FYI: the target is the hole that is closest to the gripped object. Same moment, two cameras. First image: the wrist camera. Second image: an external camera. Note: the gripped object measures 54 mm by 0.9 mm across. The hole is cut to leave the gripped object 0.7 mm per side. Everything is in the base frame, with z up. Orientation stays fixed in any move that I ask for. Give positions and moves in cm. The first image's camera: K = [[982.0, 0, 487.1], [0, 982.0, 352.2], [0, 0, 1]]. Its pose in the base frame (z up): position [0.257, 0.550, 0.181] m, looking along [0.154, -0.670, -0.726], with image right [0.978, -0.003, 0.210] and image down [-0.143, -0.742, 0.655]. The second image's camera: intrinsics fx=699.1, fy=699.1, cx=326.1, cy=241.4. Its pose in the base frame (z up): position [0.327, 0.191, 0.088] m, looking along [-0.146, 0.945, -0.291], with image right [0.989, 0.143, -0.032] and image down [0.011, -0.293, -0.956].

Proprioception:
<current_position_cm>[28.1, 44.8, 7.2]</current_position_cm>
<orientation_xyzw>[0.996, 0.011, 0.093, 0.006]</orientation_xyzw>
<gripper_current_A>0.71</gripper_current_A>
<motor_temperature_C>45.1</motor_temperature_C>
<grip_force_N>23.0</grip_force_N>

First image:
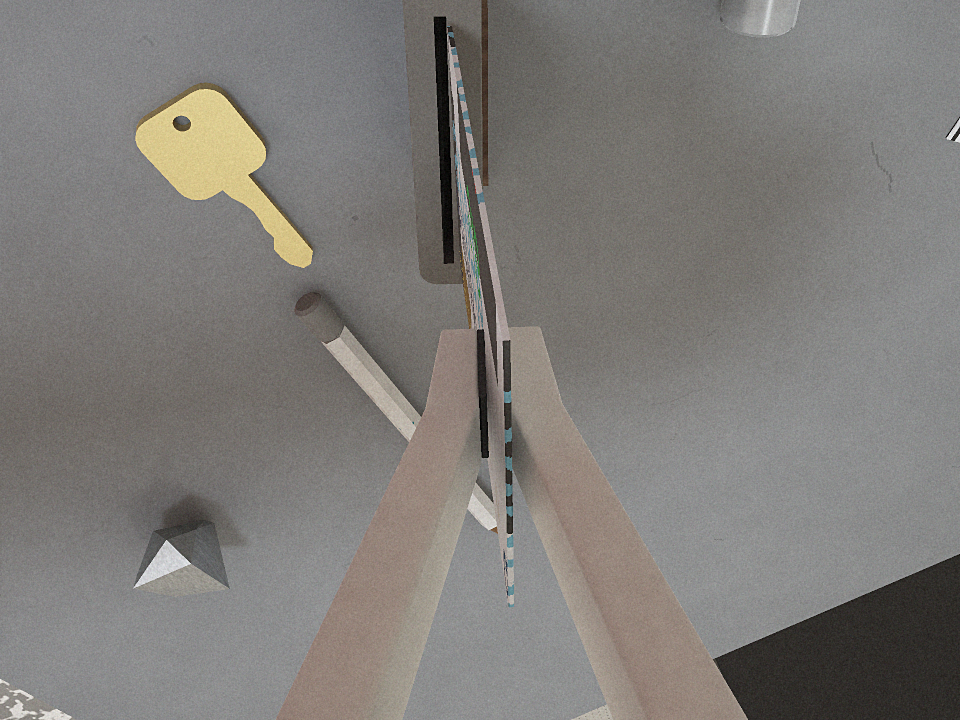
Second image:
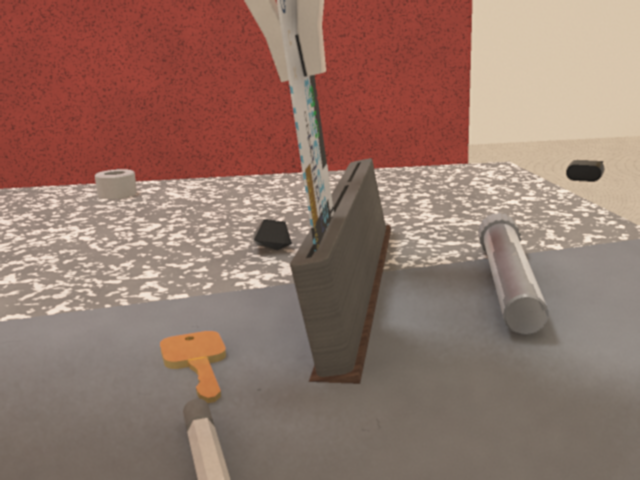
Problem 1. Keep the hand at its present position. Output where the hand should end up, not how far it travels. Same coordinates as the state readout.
[28.1, 44.8, 7.2]
